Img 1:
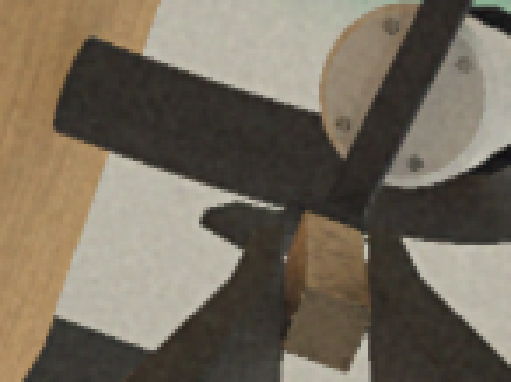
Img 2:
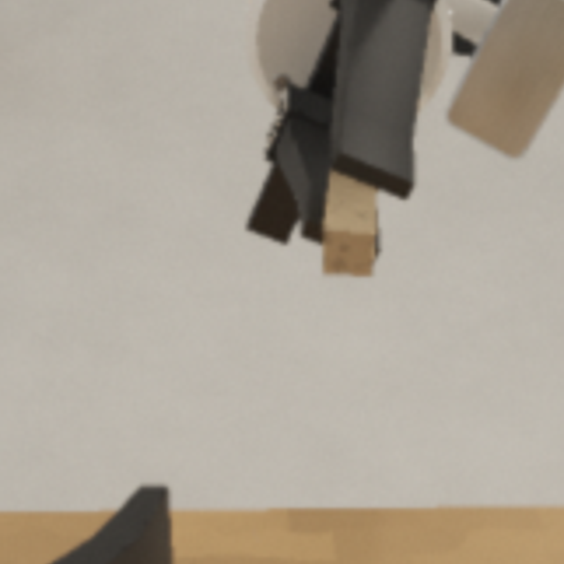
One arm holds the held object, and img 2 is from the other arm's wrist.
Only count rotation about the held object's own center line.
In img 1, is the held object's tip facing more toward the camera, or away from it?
Away
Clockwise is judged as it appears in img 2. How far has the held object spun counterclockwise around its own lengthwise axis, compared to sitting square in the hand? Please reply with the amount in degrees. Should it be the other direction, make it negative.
21
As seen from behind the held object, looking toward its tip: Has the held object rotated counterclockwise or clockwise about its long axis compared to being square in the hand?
Clockwise
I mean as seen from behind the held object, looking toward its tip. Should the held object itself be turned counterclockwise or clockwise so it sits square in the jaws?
Counterclockwise
